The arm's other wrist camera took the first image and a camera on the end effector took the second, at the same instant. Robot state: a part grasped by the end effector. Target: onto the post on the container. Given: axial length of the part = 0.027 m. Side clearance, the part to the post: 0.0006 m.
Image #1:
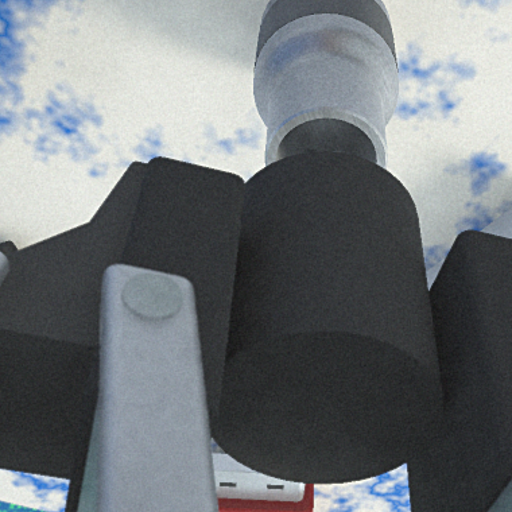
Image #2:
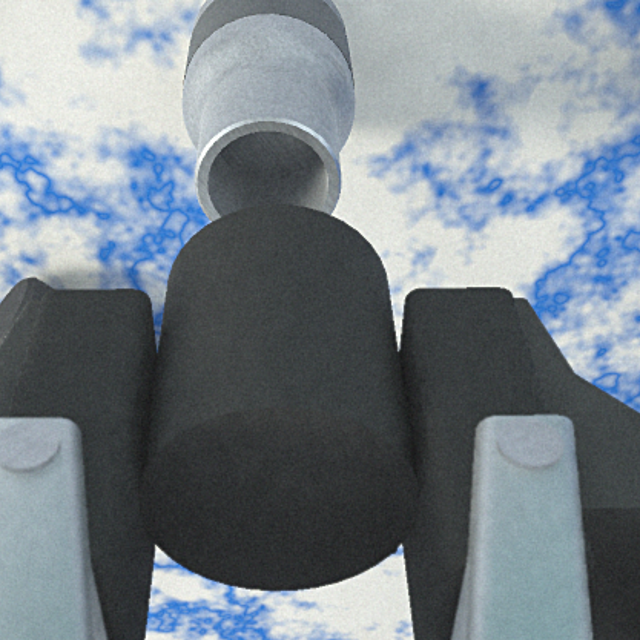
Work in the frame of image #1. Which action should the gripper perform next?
Move the part 2.5 mm farther from the camera. Then slide it straight on.
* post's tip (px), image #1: (326, 161)
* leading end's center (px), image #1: (323, 229)
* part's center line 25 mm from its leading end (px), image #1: (323, 399)
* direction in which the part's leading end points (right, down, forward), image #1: [-0.01, -0.66, 0.75]
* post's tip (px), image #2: (268, 185)
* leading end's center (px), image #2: (278, 297)
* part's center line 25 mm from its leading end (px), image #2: (279, 489)
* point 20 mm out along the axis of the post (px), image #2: (267, 295)
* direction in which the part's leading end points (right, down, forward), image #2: [-0.01, -0.66, 0.75]
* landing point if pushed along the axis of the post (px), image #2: (277, 203)
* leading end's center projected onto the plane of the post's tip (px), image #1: (323, 145)
